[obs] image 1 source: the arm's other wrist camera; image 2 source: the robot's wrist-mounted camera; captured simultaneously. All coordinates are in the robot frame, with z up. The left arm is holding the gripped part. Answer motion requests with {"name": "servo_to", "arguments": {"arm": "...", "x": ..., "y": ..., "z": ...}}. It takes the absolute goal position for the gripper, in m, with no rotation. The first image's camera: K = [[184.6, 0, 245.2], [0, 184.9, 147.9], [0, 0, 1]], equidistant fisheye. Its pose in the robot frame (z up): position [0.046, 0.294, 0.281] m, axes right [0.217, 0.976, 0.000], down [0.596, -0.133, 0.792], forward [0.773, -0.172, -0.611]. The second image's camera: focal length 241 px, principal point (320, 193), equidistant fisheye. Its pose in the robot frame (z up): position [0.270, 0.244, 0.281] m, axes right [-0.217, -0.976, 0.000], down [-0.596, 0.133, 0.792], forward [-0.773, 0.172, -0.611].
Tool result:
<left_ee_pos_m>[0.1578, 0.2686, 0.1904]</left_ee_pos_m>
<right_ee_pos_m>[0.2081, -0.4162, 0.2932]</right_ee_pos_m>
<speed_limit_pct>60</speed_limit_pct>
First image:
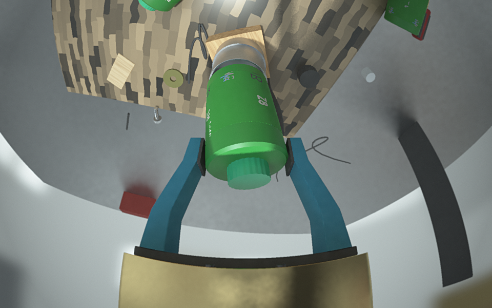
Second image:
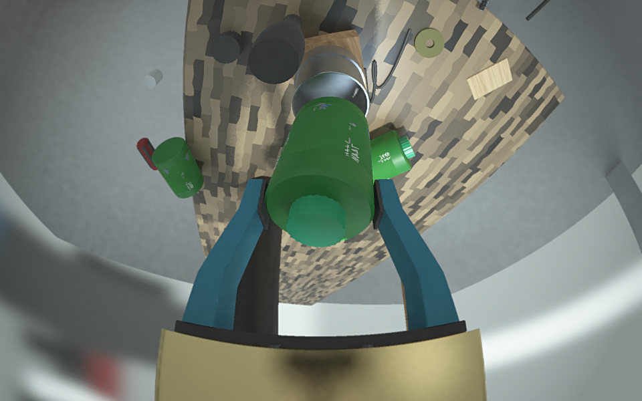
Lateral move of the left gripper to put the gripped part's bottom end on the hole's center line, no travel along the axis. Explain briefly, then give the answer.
Now at [0.1578, 0.2686, 0.1904]
Move by [0.0094, -0.0023, 0.0000]
x: 0.1578 + 0.0094 = 0.1672
y: 0.2686 - 0.0023 = 0.2663
z: 0.1904 + 0.0000 = 0.1904
Answer: {"name": "servo_to", "arguments": {"arm": "left", "x": 0.1672, "y": 0.2663, "z": 0.1904}}
